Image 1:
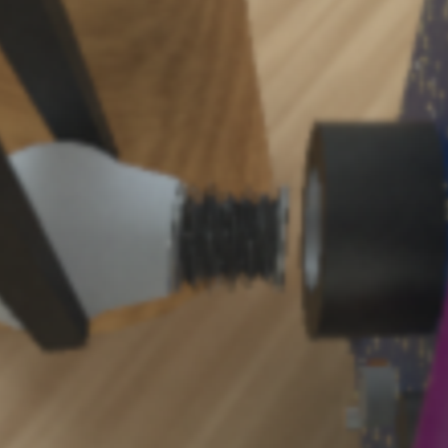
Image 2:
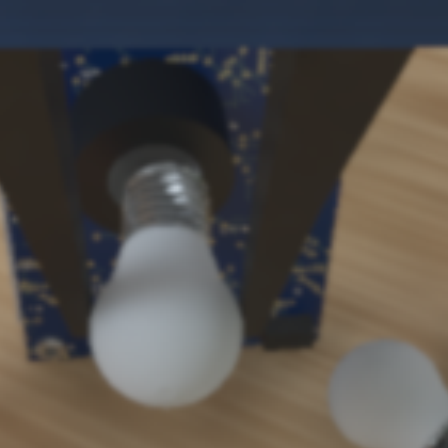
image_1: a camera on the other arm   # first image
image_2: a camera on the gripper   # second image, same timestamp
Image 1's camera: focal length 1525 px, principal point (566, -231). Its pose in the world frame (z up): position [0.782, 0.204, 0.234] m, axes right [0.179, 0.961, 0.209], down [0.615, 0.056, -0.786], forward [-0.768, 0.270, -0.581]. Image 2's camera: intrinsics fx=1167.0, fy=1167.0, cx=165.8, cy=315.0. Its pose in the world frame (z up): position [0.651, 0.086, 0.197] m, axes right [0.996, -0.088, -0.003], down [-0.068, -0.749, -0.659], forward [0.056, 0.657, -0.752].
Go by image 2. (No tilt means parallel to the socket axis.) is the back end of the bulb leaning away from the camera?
yes

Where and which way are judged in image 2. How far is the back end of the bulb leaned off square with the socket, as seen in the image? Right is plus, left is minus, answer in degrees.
-5°

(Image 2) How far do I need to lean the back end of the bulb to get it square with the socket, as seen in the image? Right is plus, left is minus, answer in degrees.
5°

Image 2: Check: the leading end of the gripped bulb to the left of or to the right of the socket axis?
right

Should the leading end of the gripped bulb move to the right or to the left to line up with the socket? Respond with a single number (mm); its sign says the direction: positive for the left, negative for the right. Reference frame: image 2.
1.8
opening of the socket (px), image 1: (312, 228)
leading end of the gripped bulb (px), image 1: (286, 238)
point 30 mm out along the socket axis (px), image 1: (68, 234)
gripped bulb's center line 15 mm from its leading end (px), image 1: (165, 236)
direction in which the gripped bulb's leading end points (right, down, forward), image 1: [0.98, 0.06, 0.17]
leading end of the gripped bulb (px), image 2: (166, 191)
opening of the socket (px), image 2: (154, 180)
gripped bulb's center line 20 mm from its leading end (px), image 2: (166, 286)
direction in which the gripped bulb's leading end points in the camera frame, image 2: [0.00, -0.79, 0.61]
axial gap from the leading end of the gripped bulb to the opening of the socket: 3.4 mm
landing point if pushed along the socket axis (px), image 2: (164, 177)
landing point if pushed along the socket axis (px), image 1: (313, 237)

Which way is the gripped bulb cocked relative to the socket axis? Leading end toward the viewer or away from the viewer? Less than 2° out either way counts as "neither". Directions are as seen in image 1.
toward

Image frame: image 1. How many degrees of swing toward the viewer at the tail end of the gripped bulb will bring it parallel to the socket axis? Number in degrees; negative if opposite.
6

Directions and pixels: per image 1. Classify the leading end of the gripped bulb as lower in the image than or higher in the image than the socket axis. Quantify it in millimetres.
1.1 mm lower

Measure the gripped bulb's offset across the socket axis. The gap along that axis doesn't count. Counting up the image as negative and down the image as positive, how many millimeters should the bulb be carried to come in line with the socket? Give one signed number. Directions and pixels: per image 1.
-1.1 mm
